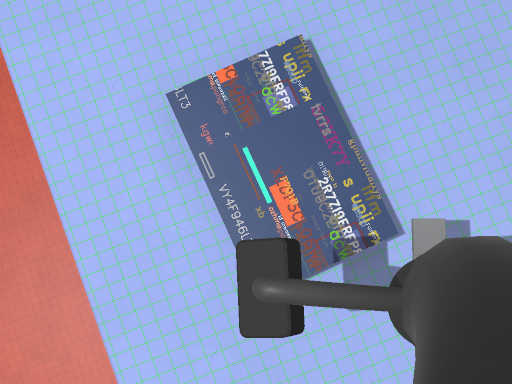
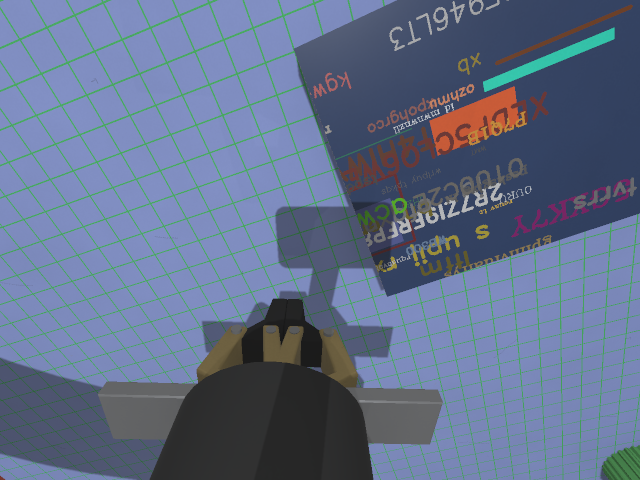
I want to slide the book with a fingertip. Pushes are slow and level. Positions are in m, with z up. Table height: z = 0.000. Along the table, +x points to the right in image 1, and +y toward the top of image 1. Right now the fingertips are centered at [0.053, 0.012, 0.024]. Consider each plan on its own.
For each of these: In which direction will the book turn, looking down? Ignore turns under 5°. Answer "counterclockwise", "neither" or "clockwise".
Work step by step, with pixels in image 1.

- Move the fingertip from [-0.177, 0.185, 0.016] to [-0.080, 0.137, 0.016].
Center of mass: [280, 165]
Path: [124, 89] to [241, 145]
The line of the push goes through the center of mass.
The fingertip meets that side 51° from head-on, so it slides along it, and the force ends up left of the center of mass.
That turns it clockwise.
Answer: clockwise

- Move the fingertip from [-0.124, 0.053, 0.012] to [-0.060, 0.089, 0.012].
Center of mass: [280, 165]
Path: [186, 248] to [265, 204]
Looking along the push, its line passes 0.023 m right of the center of mass.
Pushing on the right turns it counterclockwise.
Answer: counterclockwise

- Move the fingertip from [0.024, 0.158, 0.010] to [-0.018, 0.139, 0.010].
Center of mass: [280, 165]
Path: [368, 122] to [317, 145]
Looking along the push, its line passes 0.002 m right of the center of mass.
That leaves almost no lever to turn it.
Answer: neither

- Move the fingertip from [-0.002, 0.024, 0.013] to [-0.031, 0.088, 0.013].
Center of mass: [280, 165]
Path: [339, 285] to [301, 206]
Looking along the push, its line passes 0.002 m right of the center of mass.
That leaves almost no lever to turn it.
Answer: neither

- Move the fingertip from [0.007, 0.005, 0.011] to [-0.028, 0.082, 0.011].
Center of mass: [280, 165]
Path: [350, 309] to [305, 213]
Looking along the push, its line passes 0.002 m right of the center of mass.
That leaves almost no lever to turn it.
Answer: neither

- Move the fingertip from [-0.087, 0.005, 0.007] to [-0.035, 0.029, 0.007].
Center of mass: [280, 165]
Path: [233, 309] to [297, 279]
Looking along the push, its line passes 0.090 m right of the center of mass.
Pushing on the right turns it counterclockwise.
Answer: counterclockwise
